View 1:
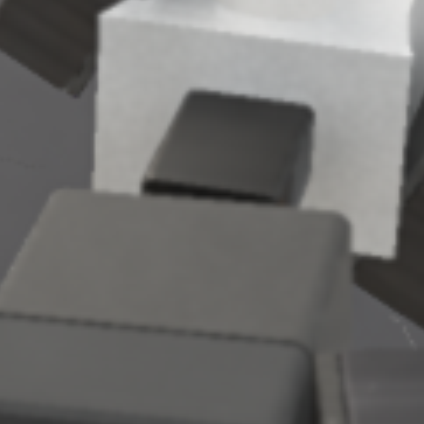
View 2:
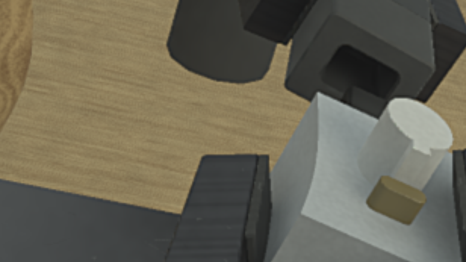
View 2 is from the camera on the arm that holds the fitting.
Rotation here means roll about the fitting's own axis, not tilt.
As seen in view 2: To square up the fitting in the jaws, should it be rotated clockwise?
no
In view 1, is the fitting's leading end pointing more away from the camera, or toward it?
toward
